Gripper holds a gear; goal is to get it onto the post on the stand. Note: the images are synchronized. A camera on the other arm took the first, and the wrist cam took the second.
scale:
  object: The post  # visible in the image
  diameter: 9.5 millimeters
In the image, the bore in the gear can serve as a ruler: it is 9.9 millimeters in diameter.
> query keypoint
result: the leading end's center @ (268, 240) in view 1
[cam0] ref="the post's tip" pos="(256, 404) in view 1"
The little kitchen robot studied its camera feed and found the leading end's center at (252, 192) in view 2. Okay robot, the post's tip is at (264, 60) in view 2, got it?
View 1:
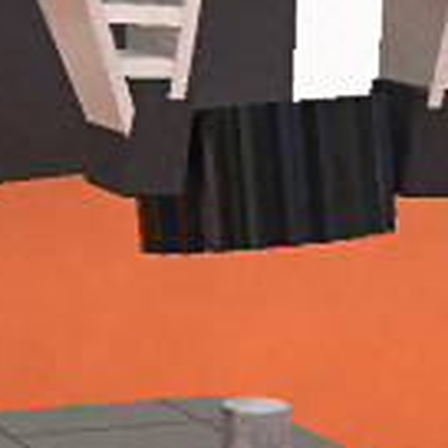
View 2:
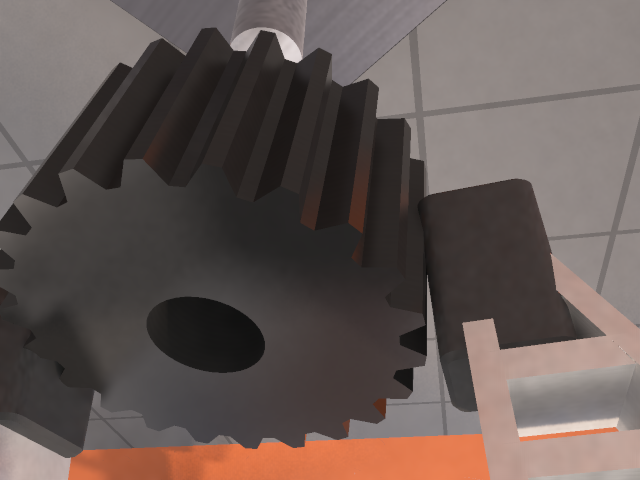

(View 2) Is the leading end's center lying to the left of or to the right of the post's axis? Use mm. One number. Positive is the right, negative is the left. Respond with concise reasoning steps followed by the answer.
Leading end at (252, 192), post at (264, 60)
Gap along the axis ≈ 23.5 mm
Pushed straight on, it lands at (270, 59)
Its miss has a component of 5.7 px to the right
Scale that way ≈ 7.88 px/mm
Offset = 5.7 / 7.88 = 0.7 mm
Answer: 0.7
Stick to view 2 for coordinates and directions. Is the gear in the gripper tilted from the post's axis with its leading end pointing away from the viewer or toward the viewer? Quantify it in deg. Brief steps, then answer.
If it were straight, the gear would be seen about 46° from end-on
It's seen about 41° from end-on
Its tail end leans 46 - 41 = 5° toward the viewer, so its leading end points away from the viewer
Answer: away, 5°
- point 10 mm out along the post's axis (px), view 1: (259, 335)
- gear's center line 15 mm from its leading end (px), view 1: (259, 133)
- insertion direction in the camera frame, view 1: [-0.02, 0.98, 0.17]
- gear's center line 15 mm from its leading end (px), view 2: (217, 301)
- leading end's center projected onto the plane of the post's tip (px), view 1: (261, 404)
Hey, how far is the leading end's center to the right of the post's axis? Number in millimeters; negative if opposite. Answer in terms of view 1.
0.7
